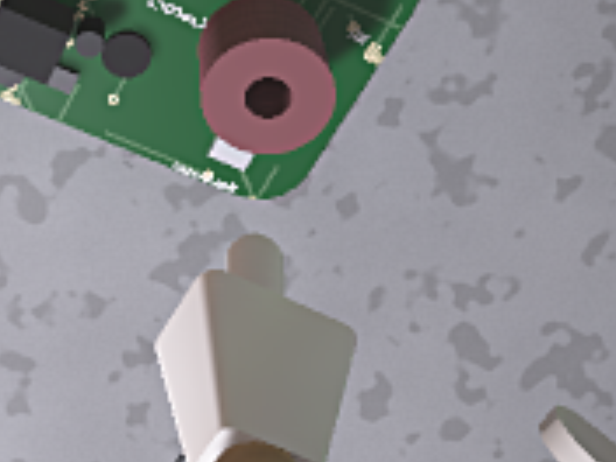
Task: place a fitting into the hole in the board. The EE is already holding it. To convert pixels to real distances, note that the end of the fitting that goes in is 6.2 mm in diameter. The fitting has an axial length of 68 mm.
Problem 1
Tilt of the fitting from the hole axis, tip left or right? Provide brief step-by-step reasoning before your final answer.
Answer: Tip at x=254, y=252
20 mm back along its center line: x=255, y=397
If it were straight, that would be at x=271, y=397
The difference has a component of 15.7 px left
At about 11.05 px/mm, that's 15.7 / 11.05 = 1.4 mm
Its rear end leans asin(1.4 / 20) = 4° that way, so its tip points right
Answer: right
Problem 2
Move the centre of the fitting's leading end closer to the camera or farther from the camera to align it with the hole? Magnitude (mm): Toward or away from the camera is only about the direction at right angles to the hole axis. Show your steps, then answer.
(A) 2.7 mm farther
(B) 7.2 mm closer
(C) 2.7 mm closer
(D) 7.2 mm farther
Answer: Tip at x=254, y=252, hole at x=268, y=98
Gap along the axis ≈ 35.5 mm
Pushed straight in, it lands at x=235, y=85
Its miss has a component of 16.7 px closer to the camera
Scale that way ≈ 6.19 px/mm
Offset = 16.7 / 6.19 = 2.7 mm
Answer: A
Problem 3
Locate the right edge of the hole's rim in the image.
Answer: x=292, y=94
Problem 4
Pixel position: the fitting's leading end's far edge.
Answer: x=257, y=271
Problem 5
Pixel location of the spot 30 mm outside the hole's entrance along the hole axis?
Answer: x=291, y=235
